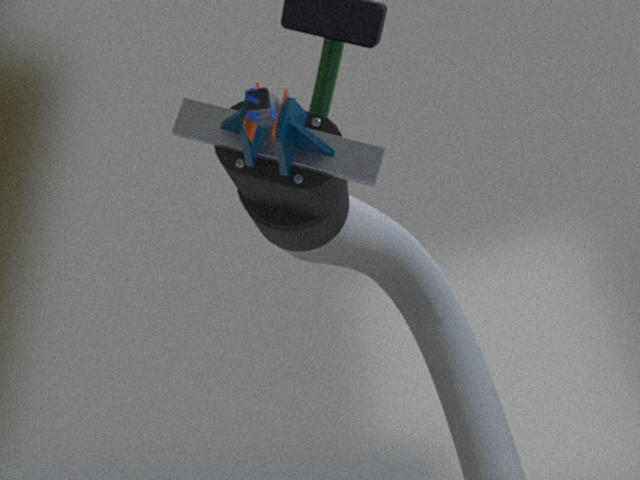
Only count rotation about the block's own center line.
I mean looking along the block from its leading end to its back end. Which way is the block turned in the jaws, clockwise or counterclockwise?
counterclockwise
